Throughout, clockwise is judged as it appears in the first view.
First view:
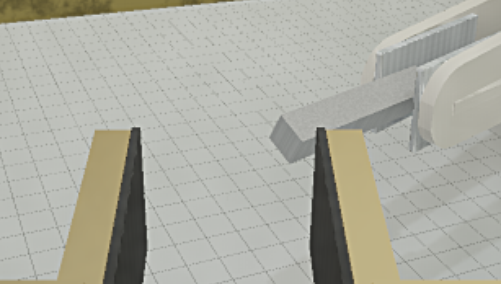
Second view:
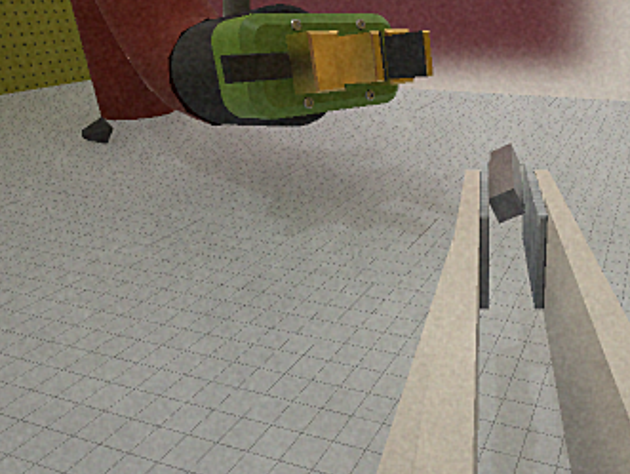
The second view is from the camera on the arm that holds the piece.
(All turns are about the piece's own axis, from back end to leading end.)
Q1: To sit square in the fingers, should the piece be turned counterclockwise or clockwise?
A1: Counterclockwise

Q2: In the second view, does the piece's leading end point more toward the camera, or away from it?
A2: Away

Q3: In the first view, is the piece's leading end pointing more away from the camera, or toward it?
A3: Toward

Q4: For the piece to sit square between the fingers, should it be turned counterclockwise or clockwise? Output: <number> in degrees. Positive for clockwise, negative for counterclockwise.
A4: -25
